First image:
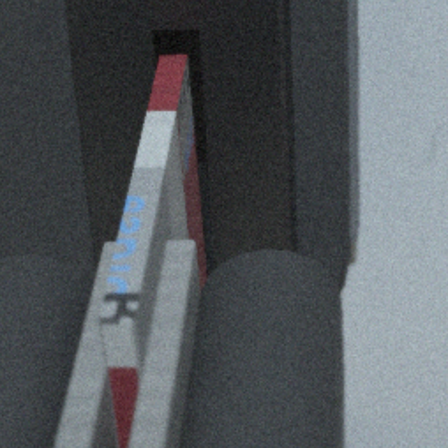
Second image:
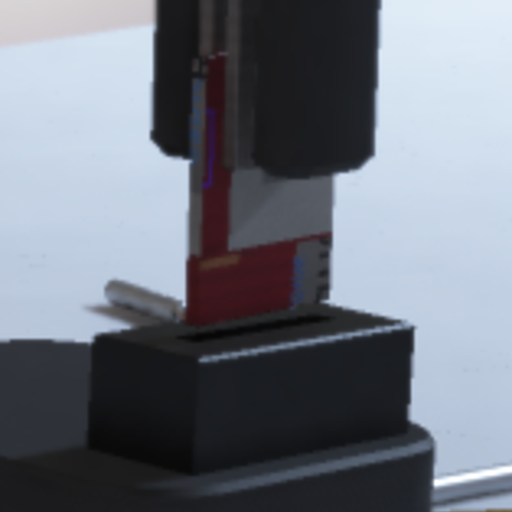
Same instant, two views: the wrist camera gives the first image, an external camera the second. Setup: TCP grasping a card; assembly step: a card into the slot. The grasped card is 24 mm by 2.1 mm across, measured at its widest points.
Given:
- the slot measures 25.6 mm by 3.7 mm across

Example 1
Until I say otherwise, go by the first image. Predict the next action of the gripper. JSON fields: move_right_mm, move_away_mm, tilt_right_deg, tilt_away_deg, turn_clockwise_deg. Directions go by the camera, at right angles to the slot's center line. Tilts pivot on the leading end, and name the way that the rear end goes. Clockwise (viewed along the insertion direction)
{"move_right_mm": -0.2, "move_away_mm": -0.1, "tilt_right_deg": 0, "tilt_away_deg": -2, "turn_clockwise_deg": 1}
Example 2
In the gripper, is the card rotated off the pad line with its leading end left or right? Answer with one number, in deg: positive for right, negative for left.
0
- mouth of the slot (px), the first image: (185, 168)
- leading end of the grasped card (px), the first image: (186, 182)
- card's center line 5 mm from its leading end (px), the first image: (179, 217)
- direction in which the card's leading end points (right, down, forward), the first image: [-0.03, -0.49, 0.87]
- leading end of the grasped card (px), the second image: (258, 312)
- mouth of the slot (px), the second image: (256, 328)
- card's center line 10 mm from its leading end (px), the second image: (261, 230)
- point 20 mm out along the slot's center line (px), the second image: (266, 163)
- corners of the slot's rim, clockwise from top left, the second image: (172, 337), (315, 314), (338, 319), (195, 342)
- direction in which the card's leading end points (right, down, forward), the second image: [-0.04, 0.99, 0.16]
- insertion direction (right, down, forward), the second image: [-0.06, 0.99, 0.15]
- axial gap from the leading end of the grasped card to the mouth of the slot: 1.9 mm
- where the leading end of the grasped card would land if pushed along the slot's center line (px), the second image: (257, 328)
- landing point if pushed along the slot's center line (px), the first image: (188, 169)
